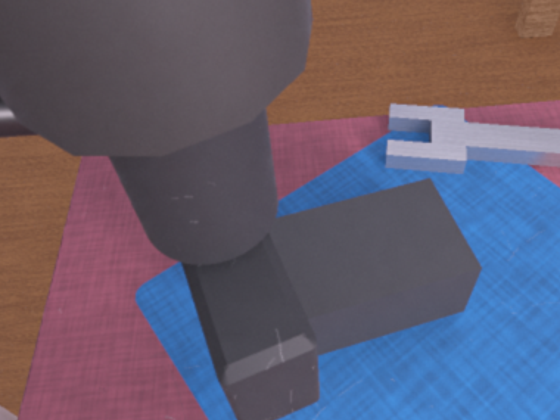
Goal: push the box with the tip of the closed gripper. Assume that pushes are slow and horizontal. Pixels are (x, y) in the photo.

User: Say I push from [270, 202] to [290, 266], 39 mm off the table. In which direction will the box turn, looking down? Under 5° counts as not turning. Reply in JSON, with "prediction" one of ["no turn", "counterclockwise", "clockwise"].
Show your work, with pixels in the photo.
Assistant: In the photo, it goes mostly down.
The center of mass is at [363, 268]. Projected to the push's height, it's at [364, 256].
The push's line passes left of the center of mass.
Pushing down, left of the center of mass, turns it counterclockwise.
Answer: {"prediction": "counterclockwise"}
